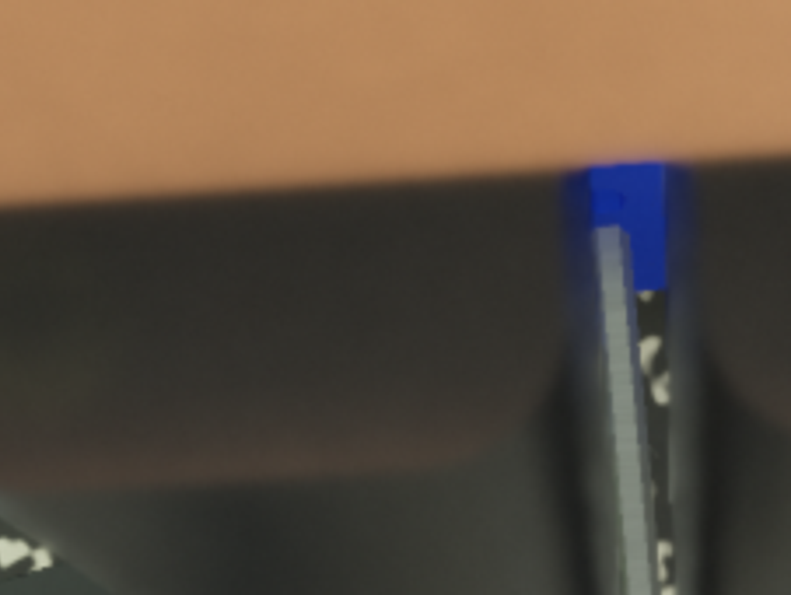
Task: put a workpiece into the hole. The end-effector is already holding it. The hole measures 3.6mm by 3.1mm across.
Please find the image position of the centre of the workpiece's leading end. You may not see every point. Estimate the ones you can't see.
[608, 235]

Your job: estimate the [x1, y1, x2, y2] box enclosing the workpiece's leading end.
[588, 223, 628, 246]

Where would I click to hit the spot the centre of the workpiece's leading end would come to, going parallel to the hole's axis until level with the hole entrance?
[607, 209]

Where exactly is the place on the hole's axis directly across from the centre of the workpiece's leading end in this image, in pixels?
[606, 227]

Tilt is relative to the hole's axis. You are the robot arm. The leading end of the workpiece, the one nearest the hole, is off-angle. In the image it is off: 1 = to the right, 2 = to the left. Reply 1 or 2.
2

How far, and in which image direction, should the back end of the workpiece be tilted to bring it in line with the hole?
2° to the left

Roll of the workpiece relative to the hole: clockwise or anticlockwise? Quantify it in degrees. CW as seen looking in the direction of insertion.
Hard to tell from this view: somewhere between 35° clockwise and 2° clockwise. A closer look or another angle would help.

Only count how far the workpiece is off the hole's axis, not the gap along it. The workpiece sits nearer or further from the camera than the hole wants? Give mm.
Further, 1 mm.

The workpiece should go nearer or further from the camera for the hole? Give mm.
Nearer, 1 mm.
